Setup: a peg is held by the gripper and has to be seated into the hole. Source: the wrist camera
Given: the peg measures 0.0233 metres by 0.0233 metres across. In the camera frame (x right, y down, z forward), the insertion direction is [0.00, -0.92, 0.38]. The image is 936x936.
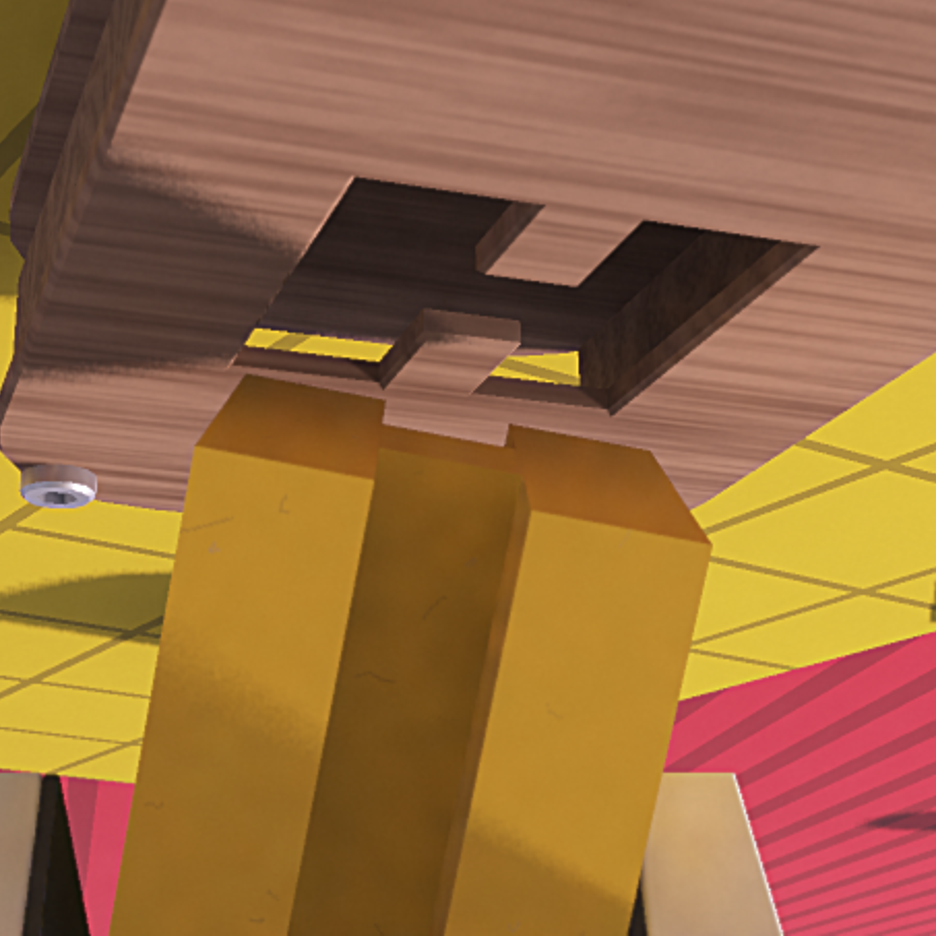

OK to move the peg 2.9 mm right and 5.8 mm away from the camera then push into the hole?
Not yet. Tilt the peg's rear end 13° right and 30° toward the camera, pivoting on its tip. Roll it 17° clockwise, as seen from its rear end. Then make that move, and slide it straight in.
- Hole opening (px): [499, 313]
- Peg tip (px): [449, 448]
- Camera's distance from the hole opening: 10.2 cm
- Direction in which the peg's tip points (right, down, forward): [0.18, -0.97, -0.15]
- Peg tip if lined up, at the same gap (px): [506, 484]
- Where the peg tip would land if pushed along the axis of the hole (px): [445, 270]
